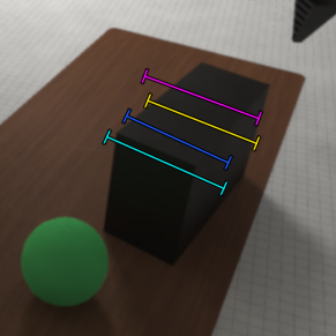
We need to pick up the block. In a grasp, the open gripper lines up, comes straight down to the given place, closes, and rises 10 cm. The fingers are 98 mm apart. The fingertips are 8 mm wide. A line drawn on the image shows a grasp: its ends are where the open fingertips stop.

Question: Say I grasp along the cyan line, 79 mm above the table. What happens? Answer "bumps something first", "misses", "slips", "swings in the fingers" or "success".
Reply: swings in the fingers
